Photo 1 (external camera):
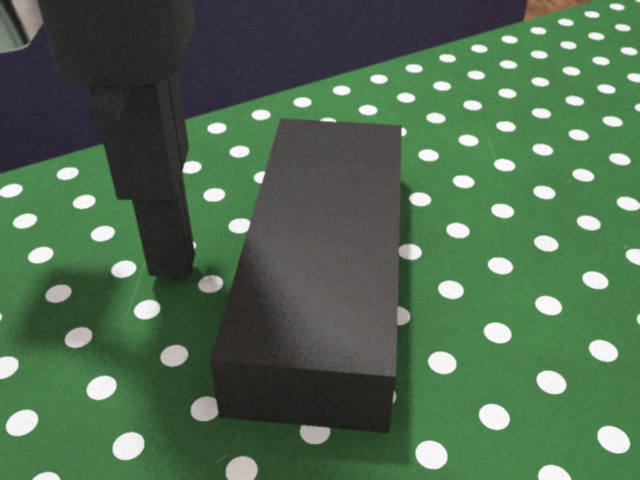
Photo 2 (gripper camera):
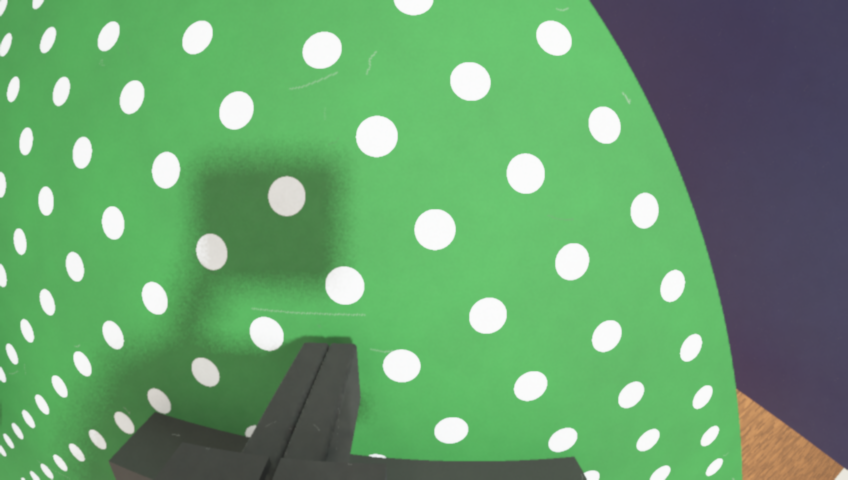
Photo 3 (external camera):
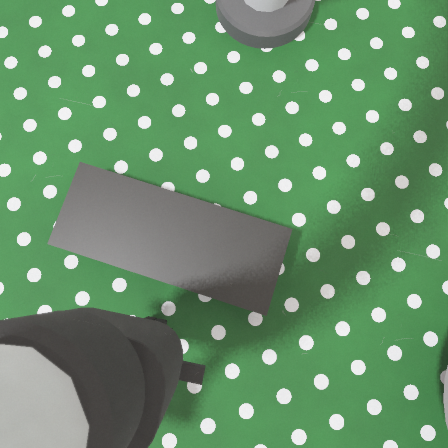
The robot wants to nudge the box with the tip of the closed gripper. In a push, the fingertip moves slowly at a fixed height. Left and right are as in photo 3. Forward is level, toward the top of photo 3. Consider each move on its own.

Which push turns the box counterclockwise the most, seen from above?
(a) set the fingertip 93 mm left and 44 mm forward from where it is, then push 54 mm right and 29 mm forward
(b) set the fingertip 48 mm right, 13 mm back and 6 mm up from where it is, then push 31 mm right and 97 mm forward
(b)
